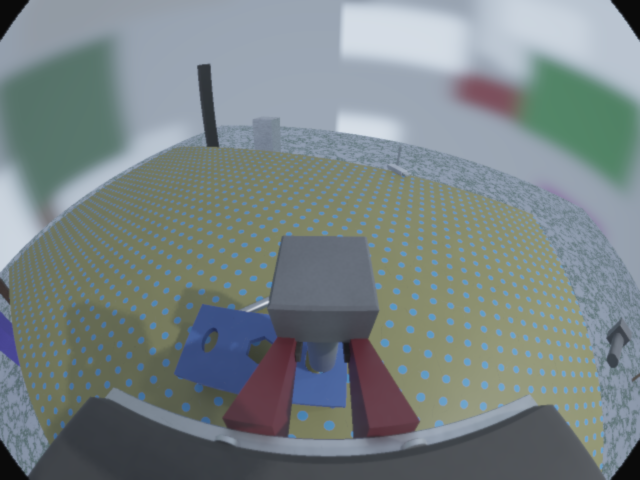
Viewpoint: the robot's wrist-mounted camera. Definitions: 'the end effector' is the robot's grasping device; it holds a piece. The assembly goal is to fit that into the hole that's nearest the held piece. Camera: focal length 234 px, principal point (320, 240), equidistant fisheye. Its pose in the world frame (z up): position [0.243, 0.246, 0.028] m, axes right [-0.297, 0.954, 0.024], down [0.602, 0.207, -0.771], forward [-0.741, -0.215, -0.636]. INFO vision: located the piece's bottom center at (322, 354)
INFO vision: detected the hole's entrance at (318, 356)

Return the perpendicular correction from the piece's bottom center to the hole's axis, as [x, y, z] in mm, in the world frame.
[-1.3, -2.7, 0.0]

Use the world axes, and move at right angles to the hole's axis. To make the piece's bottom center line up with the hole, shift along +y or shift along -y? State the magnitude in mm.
2.7 mm -y

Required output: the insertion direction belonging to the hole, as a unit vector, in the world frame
[0.00, 0.00, -1.00]

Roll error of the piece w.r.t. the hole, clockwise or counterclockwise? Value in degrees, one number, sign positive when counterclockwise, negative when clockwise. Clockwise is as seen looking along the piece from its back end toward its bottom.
3

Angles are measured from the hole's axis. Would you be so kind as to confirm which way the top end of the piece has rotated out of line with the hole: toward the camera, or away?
Toward

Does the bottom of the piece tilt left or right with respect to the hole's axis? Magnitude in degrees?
1° right

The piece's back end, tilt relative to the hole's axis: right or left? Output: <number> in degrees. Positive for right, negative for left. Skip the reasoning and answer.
-1

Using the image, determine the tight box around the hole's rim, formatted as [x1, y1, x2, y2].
[305, 340, 331, 373]

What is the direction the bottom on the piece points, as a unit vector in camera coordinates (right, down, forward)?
[0.00, 0.75, 0.66]

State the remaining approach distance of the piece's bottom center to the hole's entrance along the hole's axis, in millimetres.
8.0 mm

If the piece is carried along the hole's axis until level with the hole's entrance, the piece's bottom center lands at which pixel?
(322, 359)

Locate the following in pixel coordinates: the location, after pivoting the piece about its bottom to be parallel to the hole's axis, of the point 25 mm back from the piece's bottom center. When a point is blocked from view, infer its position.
(324, 334)

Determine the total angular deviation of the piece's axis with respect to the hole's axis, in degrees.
2
